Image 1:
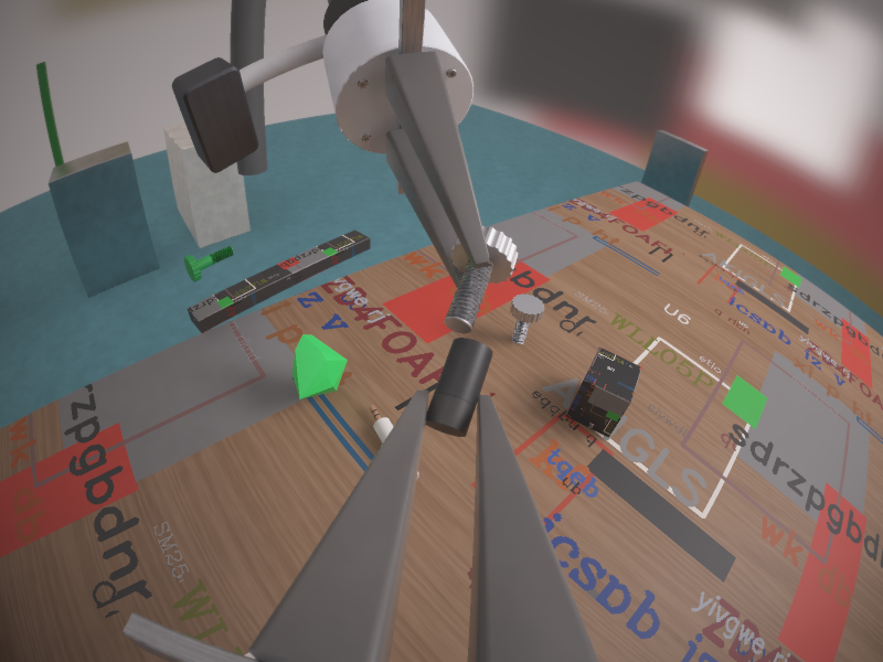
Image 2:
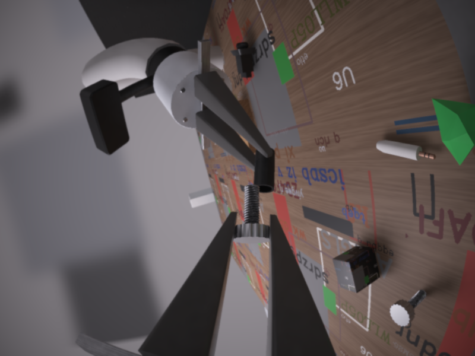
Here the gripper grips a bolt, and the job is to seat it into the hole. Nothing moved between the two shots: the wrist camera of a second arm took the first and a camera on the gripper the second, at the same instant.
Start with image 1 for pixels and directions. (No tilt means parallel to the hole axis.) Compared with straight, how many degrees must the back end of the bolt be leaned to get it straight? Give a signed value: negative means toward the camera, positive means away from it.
-4°
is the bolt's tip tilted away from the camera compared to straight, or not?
no
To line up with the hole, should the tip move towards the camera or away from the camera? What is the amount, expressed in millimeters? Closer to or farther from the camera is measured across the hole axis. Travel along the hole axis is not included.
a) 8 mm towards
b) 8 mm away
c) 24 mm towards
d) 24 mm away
b
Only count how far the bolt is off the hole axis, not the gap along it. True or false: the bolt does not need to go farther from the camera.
False
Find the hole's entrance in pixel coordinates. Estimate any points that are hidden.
[472, 348]
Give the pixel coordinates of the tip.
[457, 326]
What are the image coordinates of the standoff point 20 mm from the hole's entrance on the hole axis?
[489, 299]
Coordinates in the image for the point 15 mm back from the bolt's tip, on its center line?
[471, 290]
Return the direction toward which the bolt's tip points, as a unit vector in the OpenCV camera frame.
[-0.33, 0.83, -0.45]
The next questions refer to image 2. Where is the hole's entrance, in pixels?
[263, 188]
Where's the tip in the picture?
[251, 186]
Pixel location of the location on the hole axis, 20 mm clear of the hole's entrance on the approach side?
[262, 216]
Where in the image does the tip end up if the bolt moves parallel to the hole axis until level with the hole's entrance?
[252, 183]
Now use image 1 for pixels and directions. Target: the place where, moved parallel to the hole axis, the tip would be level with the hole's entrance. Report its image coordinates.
[455, 332]
